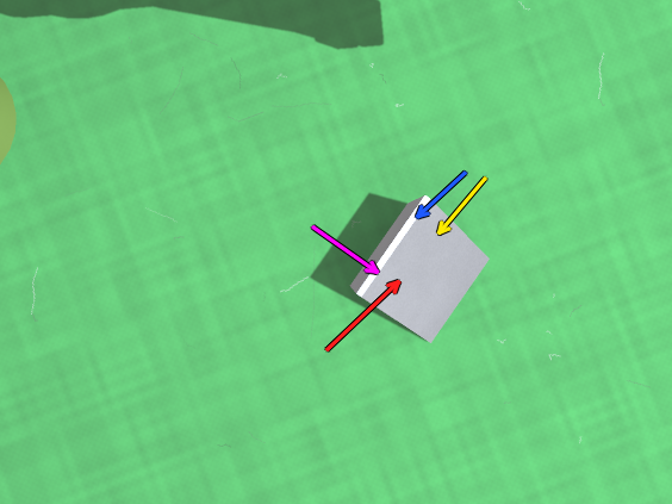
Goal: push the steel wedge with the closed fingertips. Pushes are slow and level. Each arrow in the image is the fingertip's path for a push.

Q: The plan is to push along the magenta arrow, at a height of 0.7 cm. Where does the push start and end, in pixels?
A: From (313, 227) to (376, 271)

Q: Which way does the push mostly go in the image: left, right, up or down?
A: right

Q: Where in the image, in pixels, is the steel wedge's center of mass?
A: (412, 265)

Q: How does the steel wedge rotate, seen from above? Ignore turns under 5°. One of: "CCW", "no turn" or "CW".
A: CCW
